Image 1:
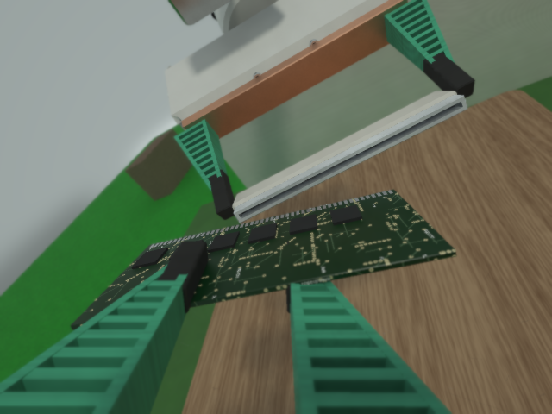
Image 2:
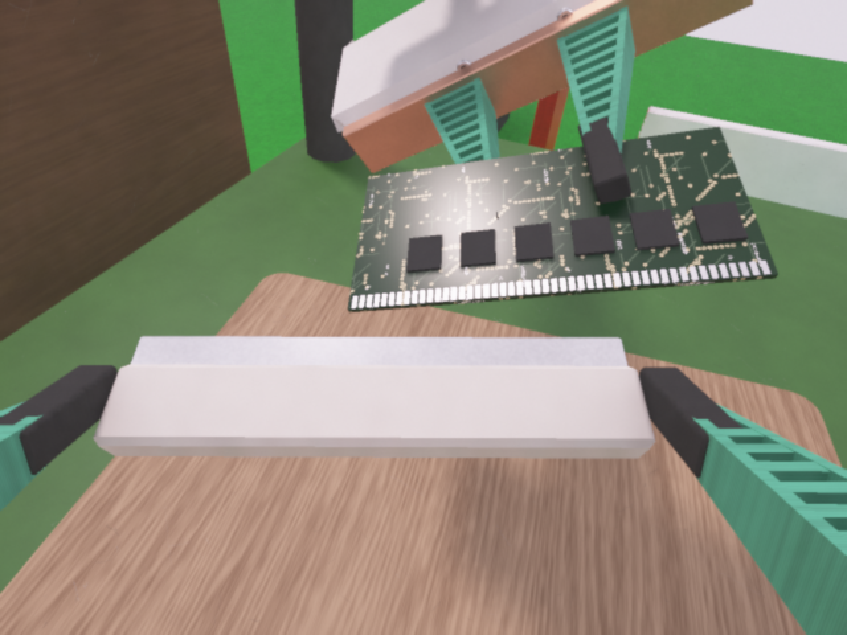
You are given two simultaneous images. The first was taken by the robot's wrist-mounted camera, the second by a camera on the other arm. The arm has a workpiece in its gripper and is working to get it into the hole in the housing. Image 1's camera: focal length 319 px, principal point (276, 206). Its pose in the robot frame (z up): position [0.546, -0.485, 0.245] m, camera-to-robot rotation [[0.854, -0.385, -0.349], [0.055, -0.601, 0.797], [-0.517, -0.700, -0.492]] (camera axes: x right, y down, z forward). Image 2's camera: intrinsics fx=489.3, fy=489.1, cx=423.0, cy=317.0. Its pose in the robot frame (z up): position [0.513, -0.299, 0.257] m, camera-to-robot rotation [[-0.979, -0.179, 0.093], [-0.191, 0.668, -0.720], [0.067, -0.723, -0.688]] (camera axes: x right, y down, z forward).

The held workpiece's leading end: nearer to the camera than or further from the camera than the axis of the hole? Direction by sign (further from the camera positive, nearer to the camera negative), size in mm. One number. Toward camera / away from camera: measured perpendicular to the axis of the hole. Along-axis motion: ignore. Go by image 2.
+5.4
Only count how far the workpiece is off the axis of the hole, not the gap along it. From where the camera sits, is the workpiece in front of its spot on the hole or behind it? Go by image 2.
behind
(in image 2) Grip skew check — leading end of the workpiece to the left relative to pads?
yes
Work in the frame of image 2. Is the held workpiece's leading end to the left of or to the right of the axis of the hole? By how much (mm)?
36.8 mm right
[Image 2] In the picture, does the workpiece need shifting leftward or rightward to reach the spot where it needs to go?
It needs shifting leftward.
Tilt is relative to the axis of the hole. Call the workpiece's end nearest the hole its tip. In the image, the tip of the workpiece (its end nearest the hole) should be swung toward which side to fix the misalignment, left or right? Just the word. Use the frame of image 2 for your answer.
right
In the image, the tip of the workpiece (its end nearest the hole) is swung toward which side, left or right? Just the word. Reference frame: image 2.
left
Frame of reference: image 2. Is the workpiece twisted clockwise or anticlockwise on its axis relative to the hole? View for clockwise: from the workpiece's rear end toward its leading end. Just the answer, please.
clockwise
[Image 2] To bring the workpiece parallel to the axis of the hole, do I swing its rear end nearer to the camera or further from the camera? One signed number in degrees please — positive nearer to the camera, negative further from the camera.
-2
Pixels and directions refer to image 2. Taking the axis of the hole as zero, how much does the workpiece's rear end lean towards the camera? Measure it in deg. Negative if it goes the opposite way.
+2
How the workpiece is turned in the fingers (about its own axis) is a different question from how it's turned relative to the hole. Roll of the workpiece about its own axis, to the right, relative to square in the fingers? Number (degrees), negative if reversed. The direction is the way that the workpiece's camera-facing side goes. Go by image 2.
+15
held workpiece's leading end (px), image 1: (265, 220)
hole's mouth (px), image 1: (344, 163)
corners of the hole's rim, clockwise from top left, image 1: (242, 212), (456, 103), (458, 109), (244, 217)
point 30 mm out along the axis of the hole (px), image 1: (362, 183)
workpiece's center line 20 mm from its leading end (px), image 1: (259, 242)
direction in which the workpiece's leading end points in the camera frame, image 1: [0.06, -0.33, 0.94]
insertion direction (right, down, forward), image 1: [0.00, -0.34, 0.94]
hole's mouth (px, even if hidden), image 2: (381, 343)
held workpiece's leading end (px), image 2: (542, 295)
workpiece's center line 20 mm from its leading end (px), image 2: (536, 231)
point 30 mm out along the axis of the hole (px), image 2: (387, 240)
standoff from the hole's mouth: 14.2 mm
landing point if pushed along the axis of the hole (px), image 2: (550, 348)
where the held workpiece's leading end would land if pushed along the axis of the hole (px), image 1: (266, 207)
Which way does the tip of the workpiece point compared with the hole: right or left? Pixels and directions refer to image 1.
Right
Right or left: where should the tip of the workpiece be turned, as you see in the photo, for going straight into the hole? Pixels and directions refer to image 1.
left
